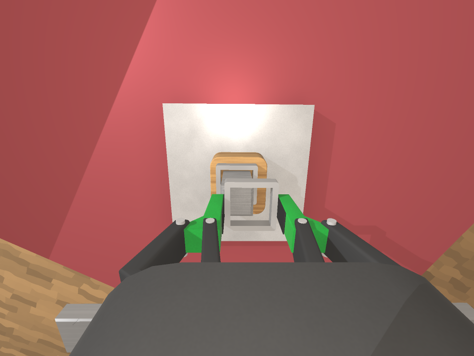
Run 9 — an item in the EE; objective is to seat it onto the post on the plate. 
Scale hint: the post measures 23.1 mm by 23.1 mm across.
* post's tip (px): (237,202)
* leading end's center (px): (250,202)
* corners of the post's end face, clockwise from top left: (223,189), (251,189), (250,214), (223,214)
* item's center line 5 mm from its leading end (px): (250,205)
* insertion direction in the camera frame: [-0.01, -0.29, 0.96]
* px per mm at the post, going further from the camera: 1.3
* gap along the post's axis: 1.0 mm
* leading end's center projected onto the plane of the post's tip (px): (250,201)
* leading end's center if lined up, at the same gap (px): (237,202)
